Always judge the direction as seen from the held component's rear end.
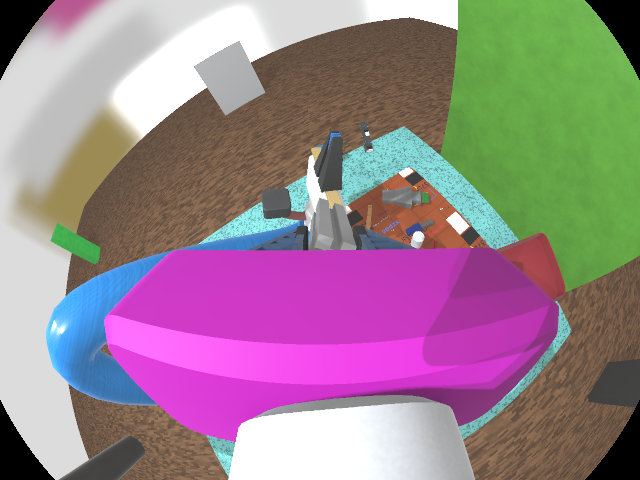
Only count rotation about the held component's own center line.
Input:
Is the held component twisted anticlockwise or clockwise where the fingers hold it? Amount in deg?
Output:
clockwise, 19.8°
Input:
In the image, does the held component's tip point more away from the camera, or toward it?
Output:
away
